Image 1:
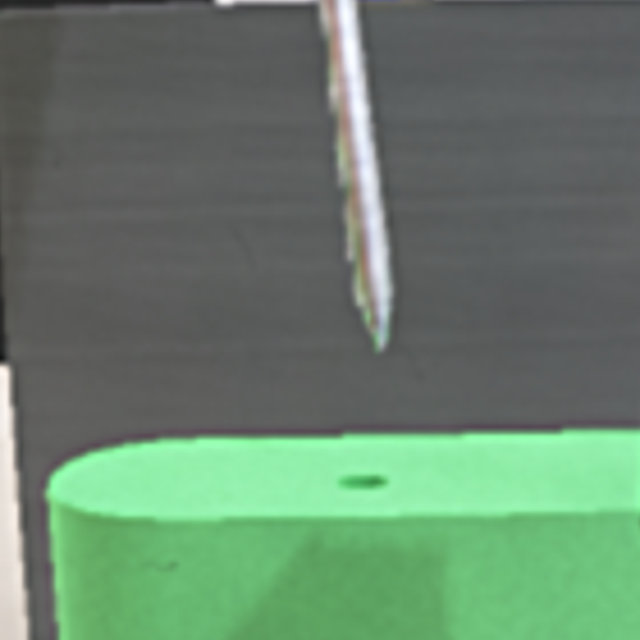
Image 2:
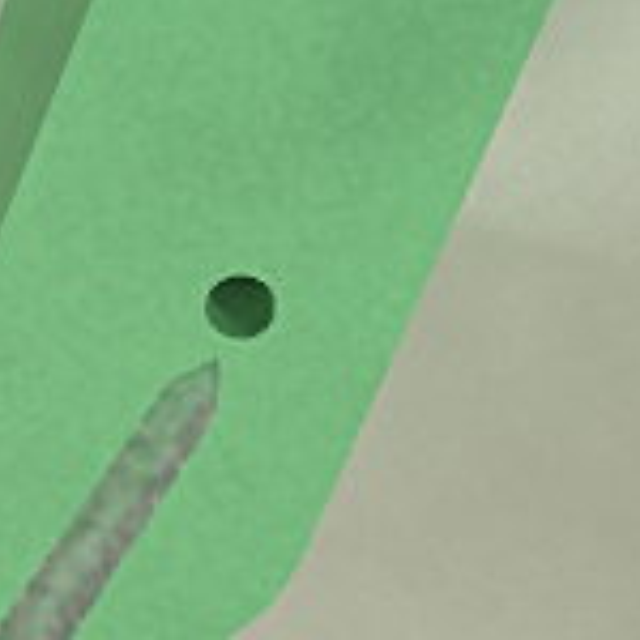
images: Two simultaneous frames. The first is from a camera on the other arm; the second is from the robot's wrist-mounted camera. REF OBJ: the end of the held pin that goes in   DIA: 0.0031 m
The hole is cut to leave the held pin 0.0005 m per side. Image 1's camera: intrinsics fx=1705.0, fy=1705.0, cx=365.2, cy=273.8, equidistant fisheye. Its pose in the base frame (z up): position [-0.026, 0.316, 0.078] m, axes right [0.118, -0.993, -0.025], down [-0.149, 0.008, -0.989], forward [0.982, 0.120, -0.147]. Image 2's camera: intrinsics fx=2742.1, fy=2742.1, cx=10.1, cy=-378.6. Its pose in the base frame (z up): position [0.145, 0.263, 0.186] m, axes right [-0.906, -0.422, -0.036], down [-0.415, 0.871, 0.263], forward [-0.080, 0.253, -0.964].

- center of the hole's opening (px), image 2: [240, 307]
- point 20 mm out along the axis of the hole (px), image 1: [356, 232]
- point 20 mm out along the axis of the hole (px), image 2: [258, 503]
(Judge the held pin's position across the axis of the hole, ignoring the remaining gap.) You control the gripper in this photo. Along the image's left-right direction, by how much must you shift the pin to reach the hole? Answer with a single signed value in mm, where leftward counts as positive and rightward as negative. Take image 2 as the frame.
-2 mm
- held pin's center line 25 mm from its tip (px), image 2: [45, 616]
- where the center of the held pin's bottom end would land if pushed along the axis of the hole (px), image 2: [210, 269]
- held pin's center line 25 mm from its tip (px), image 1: [343, 53]
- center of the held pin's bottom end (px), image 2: [216, 362]
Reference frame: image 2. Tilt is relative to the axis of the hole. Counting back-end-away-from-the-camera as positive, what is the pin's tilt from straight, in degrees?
-2.7 degrees
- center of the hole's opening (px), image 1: [362, 482]
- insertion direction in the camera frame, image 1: [0.03, 0.99, 0.15]
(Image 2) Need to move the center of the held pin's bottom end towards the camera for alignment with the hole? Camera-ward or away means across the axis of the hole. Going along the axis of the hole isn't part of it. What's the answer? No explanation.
no
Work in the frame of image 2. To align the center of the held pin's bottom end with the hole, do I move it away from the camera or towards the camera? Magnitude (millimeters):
away, 3 mm
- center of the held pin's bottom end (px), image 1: [381, 349]
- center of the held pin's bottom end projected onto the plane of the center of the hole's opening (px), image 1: [384, 473]
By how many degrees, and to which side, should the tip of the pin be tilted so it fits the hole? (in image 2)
20.4° to the left
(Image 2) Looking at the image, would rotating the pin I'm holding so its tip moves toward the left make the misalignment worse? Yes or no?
No
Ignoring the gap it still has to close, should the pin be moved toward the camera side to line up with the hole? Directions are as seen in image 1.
Yes
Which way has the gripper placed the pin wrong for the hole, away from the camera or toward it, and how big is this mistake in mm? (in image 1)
Away from the camera, 2 mm.
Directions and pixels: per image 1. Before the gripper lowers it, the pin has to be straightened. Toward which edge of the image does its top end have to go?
Right
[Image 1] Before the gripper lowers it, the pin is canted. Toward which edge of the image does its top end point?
Left
